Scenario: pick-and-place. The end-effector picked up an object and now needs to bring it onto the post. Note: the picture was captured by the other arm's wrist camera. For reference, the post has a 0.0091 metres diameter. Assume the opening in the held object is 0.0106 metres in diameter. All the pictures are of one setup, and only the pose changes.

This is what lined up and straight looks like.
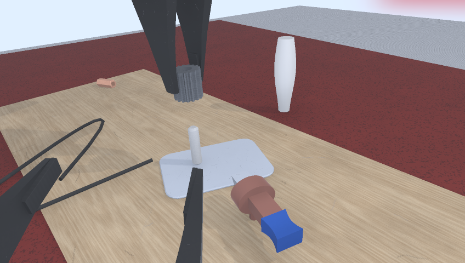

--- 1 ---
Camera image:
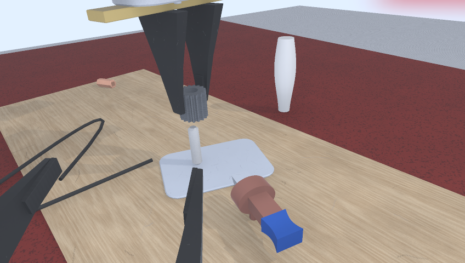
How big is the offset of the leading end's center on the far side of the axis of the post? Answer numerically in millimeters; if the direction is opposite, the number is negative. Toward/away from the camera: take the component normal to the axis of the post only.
+1.9

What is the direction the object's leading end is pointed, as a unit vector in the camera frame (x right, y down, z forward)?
[0.04, 0.86, 0.51]

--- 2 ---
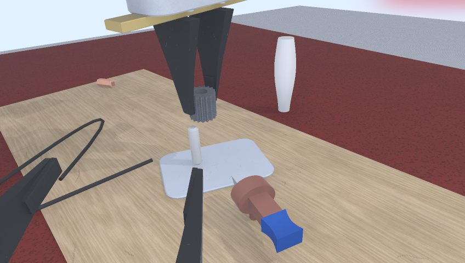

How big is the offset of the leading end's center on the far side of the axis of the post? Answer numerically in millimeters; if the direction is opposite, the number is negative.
+9.7

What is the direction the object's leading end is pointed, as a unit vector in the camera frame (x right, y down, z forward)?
[0.02, 0.85, 0.53]

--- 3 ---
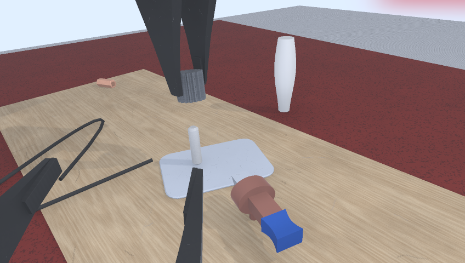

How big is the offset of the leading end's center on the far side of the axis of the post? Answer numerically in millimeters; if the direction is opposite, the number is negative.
+4.1

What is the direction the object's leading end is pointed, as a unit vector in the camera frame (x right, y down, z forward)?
[0.09, 0.94, 0.32]

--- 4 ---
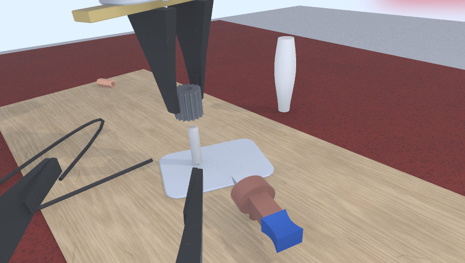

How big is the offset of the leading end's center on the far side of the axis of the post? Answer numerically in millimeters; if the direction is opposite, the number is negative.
-1.0

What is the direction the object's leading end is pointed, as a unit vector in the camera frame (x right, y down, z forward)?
[0.05, 0.88, 0.48]

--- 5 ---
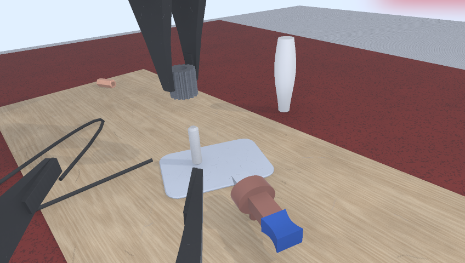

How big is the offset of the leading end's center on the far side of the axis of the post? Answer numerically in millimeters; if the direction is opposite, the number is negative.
+14.1

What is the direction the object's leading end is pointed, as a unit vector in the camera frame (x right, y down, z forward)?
[0.05, 0.88, 0.48]

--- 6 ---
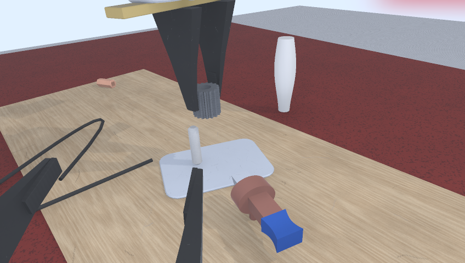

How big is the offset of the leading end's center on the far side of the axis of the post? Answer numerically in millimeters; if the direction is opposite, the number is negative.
+3.0

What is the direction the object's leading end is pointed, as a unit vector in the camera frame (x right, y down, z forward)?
[0.05, 0.88, 0.48]

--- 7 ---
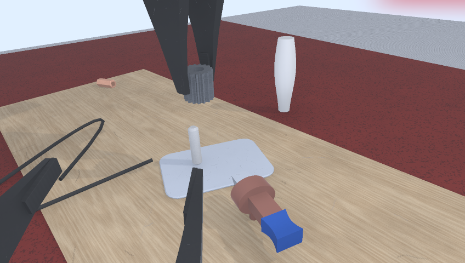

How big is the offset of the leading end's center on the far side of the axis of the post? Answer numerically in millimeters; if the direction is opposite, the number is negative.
-8.7

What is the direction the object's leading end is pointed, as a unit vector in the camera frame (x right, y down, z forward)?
[0.01, 0.86, 0.52]
